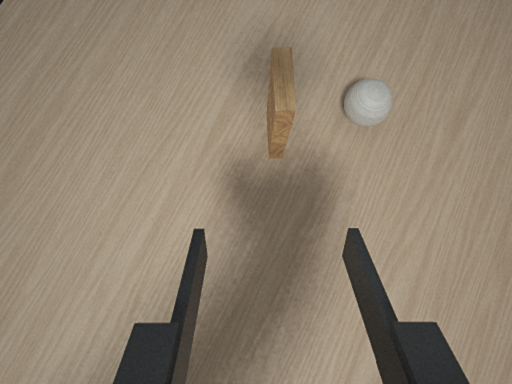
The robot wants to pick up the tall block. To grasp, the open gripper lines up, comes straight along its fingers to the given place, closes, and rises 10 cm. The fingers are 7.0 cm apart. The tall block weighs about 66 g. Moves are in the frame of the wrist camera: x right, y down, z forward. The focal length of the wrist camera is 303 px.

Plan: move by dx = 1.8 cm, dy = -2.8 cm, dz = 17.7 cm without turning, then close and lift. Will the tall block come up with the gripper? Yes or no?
No

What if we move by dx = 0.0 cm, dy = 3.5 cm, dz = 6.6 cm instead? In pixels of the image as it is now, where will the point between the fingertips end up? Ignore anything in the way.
(269, 275)

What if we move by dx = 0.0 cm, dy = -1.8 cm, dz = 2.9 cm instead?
(272, 203)
